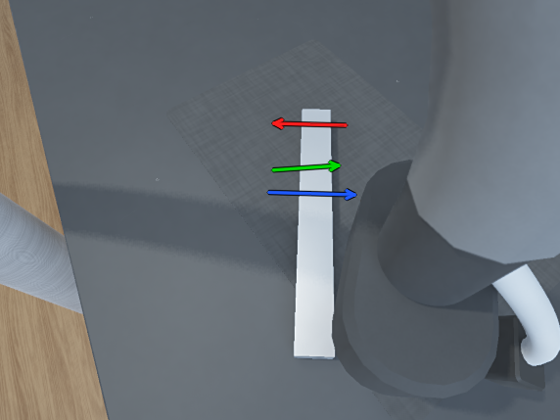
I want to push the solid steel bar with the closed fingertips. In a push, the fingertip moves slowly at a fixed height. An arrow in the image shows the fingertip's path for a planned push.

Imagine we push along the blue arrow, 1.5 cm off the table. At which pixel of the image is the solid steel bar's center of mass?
(315, 214)

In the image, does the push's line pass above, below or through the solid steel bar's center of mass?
Above it

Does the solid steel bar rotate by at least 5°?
Yes.
